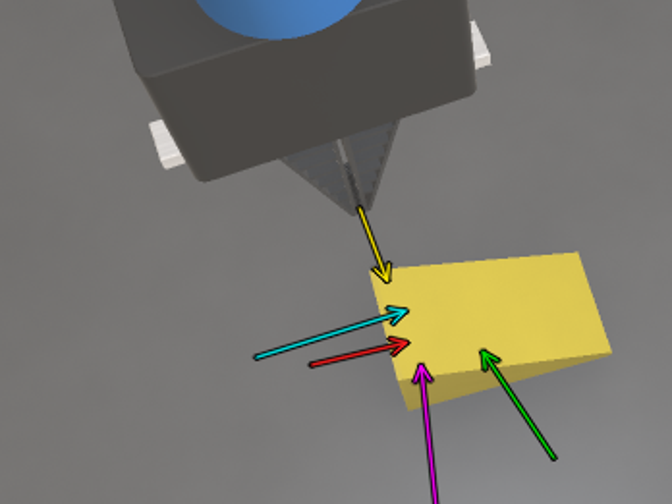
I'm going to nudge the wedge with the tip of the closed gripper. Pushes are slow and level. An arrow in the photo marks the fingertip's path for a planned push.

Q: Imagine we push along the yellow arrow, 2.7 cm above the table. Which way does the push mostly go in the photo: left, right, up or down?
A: down

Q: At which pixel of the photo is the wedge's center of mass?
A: [465, 327]

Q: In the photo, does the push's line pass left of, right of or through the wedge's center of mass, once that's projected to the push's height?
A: Left of it

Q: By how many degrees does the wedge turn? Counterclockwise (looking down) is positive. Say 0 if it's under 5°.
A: 6
